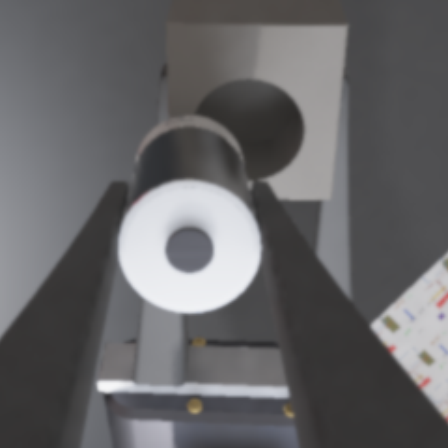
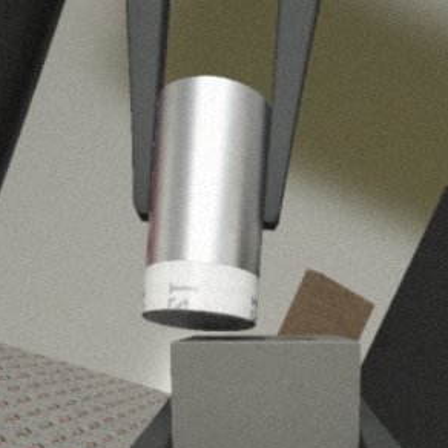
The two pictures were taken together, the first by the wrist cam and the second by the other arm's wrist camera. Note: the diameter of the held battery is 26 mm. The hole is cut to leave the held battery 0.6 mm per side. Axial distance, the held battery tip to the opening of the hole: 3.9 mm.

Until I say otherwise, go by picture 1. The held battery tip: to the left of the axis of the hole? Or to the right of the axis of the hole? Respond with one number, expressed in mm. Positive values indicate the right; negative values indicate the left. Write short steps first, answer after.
Tip at (189, 167), hole at (247, 132)
Gap along the axis ≈ 3.9 mm
Pushed straight in, it lands at (190, 160)
Its miss has a component of 55.0 px to the left
Scale that way ≈ 4.11 px/mm
Offset = 55.0 / 4.11 = 13.4 mm
=> -13.4
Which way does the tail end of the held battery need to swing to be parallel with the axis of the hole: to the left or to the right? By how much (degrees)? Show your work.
Tip at (189, 167)
50 mm back along its center line: (189, 249)
If it were straight, that would be at (171, 293)
The difference has a component of 15.4 px to the right
At about 5.44 px/mm, that's 15.4 / 5.44 = 2.8 mm
Its tail end leans asin(2.8 / 50) = 3° that way, so its tip points to the left
=> 3° left
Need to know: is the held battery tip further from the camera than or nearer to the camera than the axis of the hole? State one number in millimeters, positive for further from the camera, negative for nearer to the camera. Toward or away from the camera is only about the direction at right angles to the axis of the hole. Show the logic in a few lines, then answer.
Picture 1: tip at (189, 167), hole at (247, 132)
Picture 2: tip at (199, 322), hole at (260, 338)
Let g be the gap along the axis, d the offset away from picture 1's camera, and s the offset to the right in picture 1
s ≈ -13.4 mm
In picture 1 it looks 8.5 mm out along the axis: 0.43 g + 0.9 d + 0.08 s = 8.5
In picture 2 it looks 3.6 mm out along the axis: 1.0 g - 0.04 d = 3.6
Solving: g = 3.9 mm, d = 8.7 mm
=> +8.7
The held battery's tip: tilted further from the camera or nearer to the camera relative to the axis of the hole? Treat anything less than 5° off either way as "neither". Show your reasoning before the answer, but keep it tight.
Tip at (189, 167)
50 mm back along its center line: (189, 249)
If it were straight, that would be at (171, 293)
The difference has a component of 42.7 px nearer to the camera
At about 4.41 px/mm, that's 42.7 / 4.41 = 9.7 mm
Its tail end leans asin(9.7 / 50) = 11° that way, so its tip points further from the camera
=> Further
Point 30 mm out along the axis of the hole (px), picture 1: (247, 194)
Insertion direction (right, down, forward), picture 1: [0.07, -0.51, 0.86]
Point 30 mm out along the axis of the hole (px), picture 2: (260, 209)
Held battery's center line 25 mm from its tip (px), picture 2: (207, 214)
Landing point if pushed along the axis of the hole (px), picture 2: (199, 339)
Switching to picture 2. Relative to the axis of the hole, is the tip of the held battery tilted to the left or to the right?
Left
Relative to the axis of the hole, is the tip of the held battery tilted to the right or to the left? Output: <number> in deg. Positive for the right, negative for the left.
-5
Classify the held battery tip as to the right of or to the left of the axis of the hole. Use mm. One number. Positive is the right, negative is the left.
-14.3
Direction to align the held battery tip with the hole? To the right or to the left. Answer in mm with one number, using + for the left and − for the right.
-14.3
